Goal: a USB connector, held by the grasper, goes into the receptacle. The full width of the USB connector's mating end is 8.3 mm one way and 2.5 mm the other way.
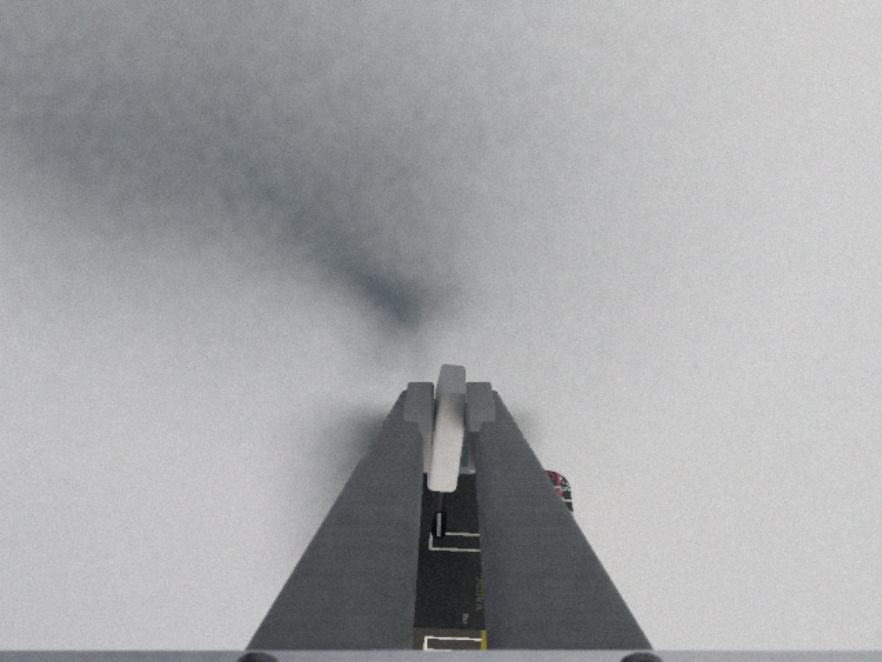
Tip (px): (438, 498)
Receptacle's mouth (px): (439, 522)
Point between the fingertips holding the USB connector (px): (449, 398)
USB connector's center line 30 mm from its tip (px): (453, 381)
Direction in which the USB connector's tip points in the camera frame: [-0.10, 0.86, 0.49]
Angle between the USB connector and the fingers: 75°
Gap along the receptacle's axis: 8.6 mm
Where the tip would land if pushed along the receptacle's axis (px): (437, 525)
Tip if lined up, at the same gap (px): (439, 495)

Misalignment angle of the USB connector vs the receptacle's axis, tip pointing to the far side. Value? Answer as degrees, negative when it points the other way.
-6

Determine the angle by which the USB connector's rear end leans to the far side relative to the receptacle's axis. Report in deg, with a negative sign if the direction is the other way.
6

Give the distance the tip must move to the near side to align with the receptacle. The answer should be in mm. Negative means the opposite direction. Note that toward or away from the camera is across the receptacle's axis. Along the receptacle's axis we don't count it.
-0.9

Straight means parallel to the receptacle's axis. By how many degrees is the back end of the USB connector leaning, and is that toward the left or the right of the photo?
5°, toward the right.

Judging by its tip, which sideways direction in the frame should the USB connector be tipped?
Right
